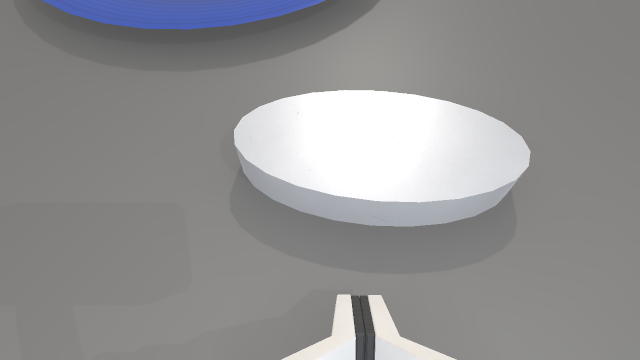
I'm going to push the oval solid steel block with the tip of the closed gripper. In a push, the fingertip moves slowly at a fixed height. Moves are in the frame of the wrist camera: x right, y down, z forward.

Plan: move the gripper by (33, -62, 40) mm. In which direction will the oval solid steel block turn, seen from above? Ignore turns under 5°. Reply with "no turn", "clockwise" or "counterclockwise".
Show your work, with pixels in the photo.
The push goes from (358, 323) to (428, 136).
In the photo, it goes mostly up.
The center of mass is at (375, 155).
The push's line passes right of the center of mass.
Pushing up, right of the center of mass, turns it counterclockwise.
Answer: counterclockwise
